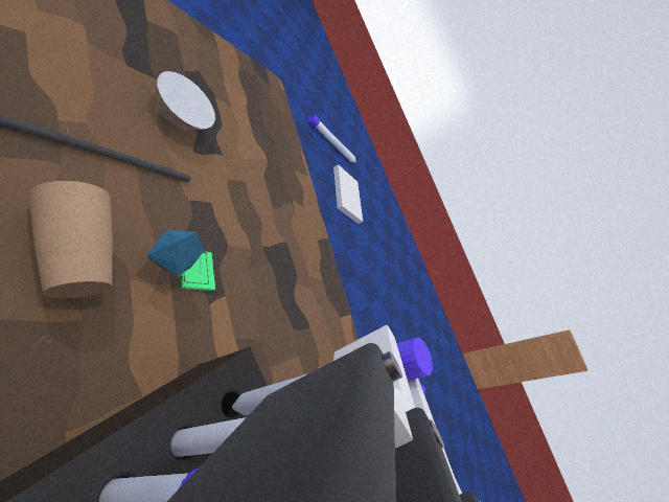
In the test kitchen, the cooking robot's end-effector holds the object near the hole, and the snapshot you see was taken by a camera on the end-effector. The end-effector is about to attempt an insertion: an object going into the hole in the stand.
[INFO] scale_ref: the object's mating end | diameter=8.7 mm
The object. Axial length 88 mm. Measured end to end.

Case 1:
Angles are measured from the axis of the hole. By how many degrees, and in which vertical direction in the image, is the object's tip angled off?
1.7° down

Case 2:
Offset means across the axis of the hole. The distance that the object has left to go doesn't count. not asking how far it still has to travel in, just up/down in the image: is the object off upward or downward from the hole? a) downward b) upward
a
